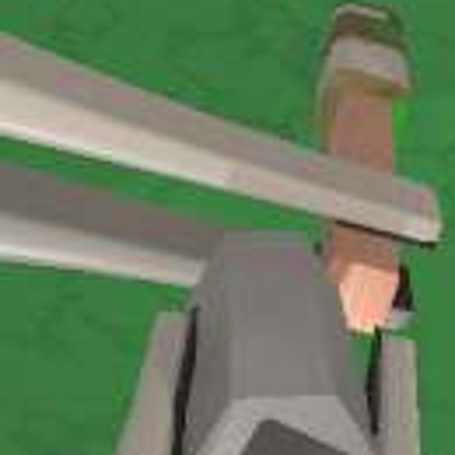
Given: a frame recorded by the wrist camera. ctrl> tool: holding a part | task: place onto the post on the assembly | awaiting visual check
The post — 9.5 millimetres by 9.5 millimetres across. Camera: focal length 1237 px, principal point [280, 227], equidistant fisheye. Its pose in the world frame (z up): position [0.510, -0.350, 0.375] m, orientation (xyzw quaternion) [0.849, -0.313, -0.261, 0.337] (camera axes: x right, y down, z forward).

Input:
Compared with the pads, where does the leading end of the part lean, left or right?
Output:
left
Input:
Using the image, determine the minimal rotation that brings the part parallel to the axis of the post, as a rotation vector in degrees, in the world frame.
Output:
[-1, -7, 2]
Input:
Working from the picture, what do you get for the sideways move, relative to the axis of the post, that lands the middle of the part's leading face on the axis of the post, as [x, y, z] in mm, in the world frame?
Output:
[7.9, -9.2, -1.7]
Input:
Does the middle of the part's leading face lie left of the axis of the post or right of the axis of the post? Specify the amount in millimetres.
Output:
left, 12 mm
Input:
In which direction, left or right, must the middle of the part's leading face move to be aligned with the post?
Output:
right
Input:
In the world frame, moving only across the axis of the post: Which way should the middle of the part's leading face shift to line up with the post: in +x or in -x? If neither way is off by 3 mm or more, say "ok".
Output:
+x
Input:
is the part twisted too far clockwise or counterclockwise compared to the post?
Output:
clockwise
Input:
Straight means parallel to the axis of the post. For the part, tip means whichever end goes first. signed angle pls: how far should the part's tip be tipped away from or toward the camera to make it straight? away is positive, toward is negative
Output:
-4°
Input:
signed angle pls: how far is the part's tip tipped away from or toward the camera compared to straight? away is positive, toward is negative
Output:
+4°
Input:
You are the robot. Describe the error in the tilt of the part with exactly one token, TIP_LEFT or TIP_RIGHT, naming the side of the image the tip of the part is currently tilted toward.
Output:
TIP_LEFT
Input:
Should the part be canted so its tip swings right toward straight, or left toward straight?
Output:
Right
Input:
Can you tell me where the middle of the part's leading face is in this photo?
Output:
[264, 291]
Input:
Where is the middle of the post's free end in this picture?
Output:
[356, 297]
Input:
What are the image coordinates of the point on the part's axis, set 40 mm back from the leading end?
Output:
[280, 436]
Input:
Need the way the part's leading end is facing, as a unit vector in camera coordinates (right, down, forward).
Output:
[-0.05, -0.33, 0.94]
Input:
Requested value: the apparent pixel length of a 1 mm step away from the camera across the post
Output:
6.7
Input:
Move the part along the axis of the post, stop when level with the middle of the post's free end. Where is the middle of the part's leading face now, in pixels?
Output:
[265, 287]
